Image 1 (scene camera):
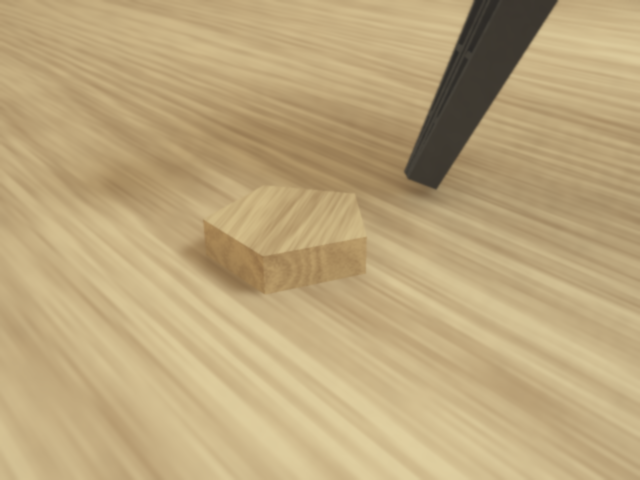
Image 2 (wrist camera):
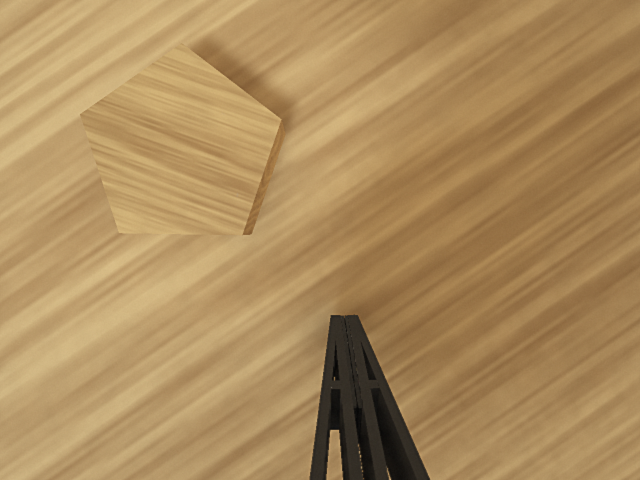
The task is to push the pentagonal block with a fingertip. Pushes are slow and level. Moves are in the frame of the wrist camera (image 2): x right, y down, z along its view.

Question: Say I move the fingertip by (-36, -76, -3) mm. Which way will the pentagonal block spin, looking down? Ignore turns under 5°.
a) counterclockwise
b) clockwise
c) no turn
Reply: a
